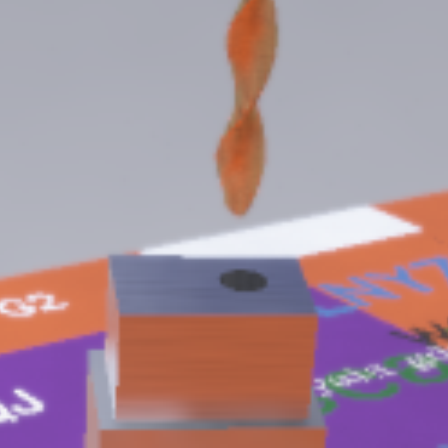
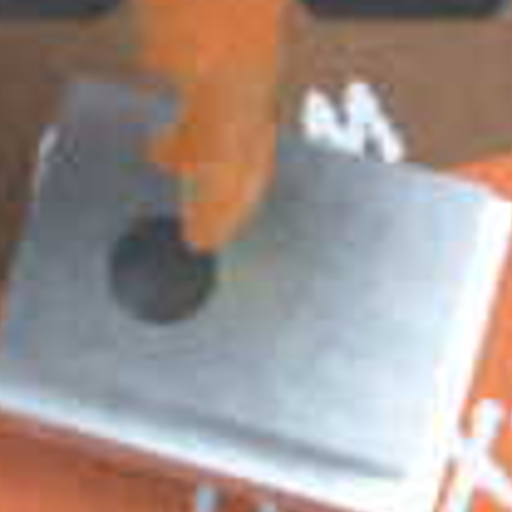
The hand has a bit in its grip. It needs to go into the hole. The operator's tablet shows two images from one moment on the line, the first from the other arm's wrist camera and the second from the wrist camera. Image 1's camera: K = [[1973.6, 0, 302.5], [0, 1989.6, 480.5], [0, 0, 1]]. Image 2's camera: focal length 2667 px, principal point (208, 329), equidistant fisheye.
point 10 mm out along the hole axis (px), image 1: (247, 227)
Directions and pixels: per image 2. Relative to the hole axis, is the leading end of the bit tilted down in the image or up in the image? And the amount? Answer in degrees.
down, 6°
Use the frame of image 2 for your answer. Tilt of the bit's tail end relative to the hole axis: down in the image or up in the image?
up
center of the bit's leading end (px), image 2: (208, 196)
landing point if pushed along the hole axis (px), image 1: (229, 291)
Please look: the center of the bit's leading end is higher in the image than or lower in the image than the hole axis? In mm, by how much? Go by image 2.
higher, 3 mm
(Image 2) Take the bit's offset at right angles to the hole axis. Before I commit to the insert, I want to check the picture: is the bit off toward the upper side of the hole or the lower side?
It's off toward the upper side in the picture.
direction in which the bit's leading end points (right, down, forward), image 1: [-0.11, 0.78, 0.62]
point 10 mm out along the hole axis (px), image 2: (156, 251)
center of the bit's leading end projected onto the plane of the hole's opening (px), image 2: (214, 230)
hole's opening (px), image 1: (243, 280)
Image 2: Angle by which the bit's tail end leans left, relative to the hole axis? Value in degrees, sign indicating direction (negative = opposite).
-2
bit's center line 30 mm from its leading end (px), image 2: (208, 62)
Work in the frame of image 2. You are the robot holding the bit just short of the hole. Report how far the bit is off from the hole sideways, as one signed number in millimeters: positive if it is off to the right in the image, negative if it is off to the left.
+4 mm
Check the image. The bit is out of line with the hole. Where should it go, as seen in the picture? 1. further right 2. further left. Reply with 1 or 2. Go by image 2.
2
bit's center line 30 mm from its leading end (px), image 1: (252, 37)
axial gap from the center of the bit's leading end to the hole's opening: 16 mm
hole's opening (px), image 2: (162, 270)
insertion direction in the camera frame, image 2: [0.03, 0.11, 0.99]
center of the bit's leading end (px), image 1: (235, 203)
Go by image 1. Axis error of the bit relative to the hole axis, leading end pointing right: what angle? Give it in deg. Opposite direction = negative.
-1
